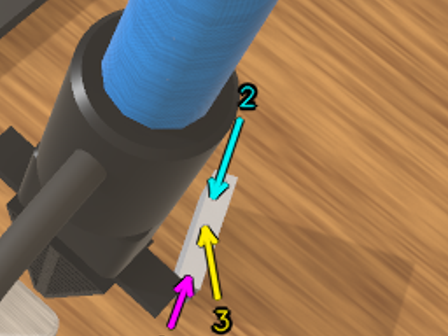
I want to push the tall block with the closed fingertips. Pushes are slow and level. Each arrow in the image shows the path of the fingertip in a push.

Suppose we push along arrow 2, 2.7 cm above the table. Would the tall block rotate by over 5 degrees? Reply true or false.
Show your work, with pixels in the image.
The push goes from (239, 120) to (213, 196).
In the image, it goes mostly down.
The center of mass is at (199, 239).
The push's line passes through the center of mass.
Pushing down, through the center of mass, slides it with almost no turn.
Answer: false
